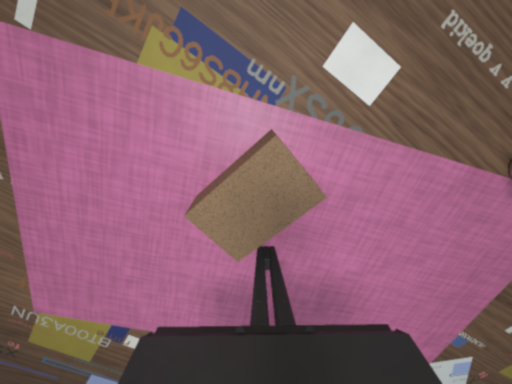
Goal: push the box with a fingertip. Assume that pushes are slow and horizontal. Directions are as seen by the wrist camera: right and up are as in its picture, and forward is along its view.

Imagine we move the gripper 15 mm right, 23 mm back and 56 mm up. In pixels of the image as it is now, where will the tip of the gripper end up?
[287, 182]

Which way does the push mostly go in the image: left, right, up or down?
up

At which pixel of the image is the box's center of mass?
[254, 196]

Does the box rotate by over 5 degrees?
Yes

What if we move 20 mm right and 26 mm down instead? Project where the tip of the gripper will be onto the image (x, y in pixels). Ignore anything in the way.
[289, 282]

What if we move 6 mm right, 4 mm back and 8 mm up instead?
[272, 242]
